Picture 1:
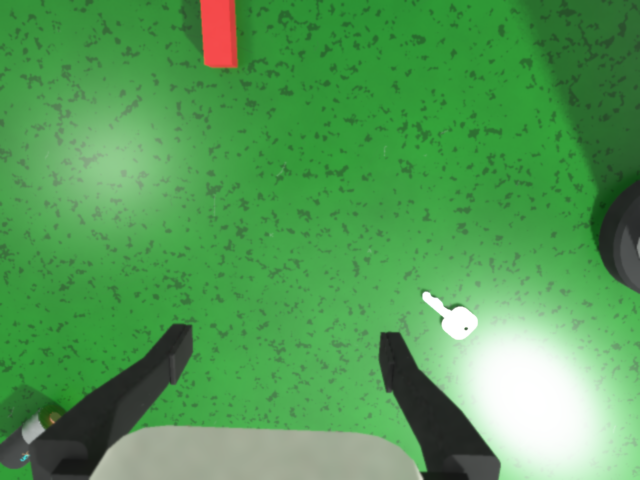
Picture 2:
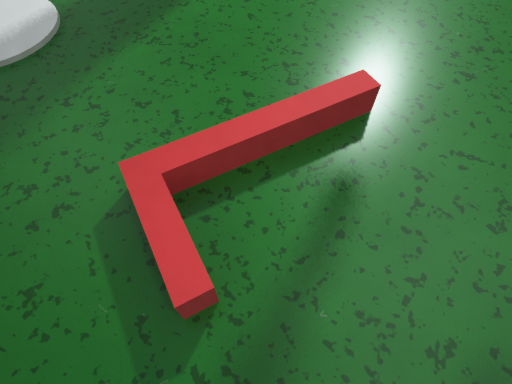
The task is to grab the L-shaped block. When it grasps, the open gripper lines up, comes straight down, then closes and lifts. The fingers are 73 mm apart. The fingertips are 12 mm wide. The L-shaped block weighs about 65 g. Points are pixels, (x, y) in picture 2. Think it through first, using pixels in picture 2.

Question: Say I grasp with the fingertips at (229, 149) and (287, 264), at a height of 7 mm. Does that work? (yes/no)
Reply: Way in: a finger hits the L-shaped block at (216, 135).
Answer: no
